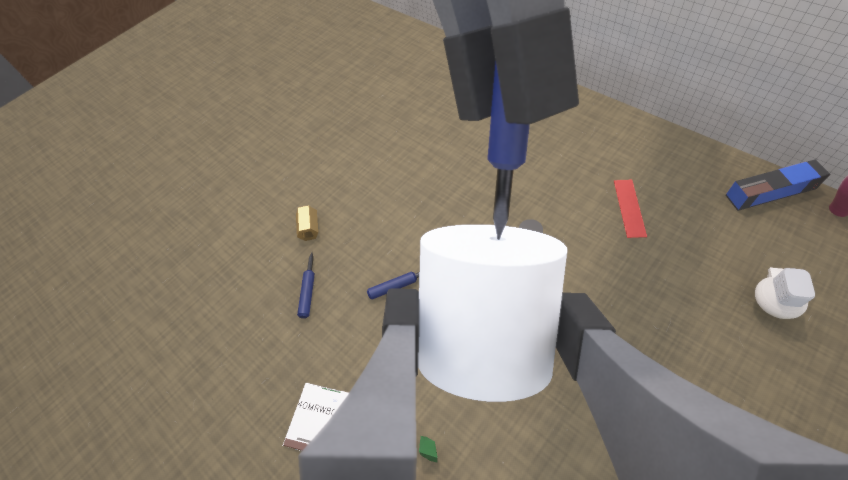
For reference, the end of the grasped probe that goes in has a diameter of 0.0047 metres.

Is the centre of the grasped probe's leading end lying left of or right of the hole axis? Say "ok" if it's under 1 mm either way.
ok
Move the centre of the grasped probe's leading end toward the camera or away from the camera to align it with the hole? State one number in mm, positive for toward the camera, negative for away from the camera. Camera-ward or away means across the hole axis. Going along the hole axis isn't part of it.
-1.7
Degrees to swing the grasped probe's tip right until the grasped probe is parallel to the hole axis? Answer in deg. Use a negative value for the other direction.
1
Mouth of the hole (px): (497, 238)
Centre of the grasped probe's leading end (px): (498, 239)
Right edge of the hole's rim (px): (506, 239)
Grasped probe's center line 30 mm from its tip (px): (508, 141)
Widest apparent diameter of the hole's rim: 17 px
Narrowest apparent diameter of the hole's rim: 4 px
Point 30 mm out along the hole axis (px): (505, 140)
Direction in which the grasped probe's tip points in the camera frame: [-0.03, 0.93, 0.36]
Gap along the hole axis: 0.2 mm
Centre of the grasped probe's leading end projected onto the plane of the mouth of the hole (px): (498, 240)
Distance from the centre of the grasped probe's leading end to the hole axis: 1.8 mm
